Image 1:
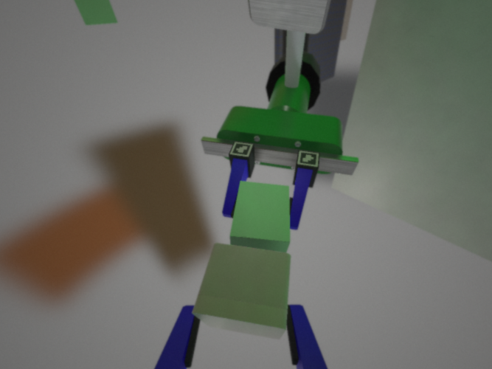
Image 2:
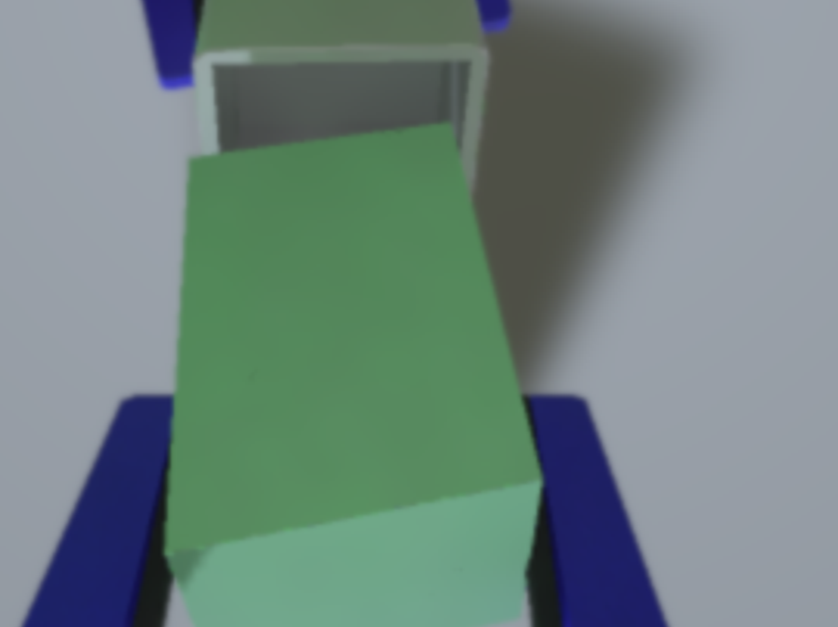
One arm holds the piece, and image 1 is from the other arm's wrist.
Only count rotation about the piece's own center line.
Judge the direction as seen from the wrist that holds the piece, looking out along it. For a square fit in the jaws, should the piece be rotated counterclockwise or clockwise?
clockwise
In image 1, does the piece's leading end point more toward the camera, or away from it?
toward
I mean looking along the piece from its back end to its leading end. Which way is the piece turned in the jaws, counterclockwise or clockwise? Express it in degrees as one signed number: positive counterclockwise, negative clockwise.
4
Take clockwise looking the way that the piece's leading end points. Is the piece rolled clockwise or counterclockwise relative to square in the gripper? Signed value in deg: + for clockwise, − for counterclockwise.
-4
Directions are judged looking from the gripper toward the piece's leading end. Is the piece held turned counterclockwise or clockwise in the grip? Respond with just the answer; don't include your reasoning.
counterclockwise
